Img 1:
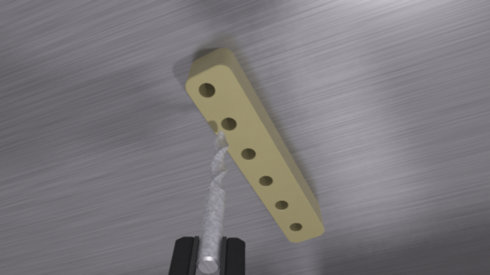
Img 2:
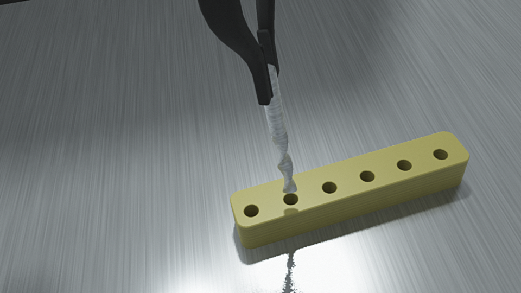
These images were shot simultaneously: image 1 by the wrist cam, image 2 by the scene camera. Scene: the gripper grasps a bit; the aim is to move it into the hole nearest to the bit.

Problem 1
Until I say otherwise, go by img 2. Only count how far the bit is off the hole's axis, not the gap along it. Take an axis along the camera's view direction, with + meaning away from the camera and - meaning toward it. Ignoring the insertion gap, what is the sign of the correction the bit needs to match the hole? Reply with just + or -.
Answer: +
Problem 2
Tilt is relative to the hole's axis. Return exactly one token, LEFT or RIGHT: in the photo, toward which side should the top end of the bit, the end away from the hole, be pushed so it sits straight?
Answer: RIGHT
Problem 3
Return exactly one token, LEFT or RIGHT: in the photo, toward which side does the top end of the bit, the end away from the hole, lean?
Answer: LEFT
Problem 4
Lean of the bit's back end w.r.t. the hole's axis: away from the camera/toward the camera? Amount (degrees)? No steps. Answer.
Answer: away, 1°
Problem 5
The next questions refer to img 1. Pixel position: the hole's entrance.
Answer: [228, 124]
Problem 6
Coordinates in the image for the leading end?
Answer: [222, 137]
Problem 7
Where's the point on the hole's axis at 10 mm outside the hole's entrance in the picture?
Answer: [227, 134]
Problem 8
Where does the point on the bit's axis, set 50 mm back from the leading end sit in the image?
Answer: [215, 198]
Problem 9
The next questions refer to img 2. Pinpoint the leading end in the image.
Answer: [289, 190]
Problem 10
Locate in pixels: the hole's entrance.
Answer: [290, 198]
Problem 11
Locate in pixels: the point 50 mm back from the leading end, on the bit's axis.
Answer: [277, 127]
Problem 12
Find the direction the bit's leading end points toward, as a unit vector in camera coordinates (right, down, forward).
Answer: [0.16, 0.68, 0.71]
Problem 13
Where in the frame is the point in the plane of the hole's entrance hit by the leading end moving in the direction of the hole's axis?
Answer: [290, 203]
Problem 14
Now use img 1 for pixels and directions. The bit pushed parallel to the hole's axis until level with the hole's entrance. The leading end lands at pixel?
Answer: [223, 125]
